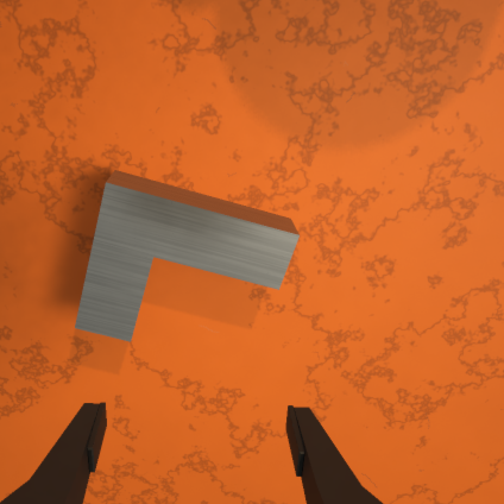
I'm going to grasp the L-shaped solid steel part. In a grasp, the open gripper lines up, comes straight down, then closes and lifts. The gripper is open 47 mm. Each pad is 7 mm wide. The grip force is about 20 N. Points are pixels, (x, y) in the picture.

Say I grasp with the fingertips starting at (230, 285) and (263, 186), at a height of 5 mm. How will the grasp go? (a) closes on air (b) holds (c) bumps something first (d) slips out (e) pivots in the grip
b
